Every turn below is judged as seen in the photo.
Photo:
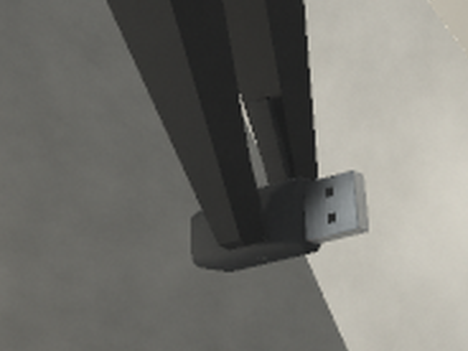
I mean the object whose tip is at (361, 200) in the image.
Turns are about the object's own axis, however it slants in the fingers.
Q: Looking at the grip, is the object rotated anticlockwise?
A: no
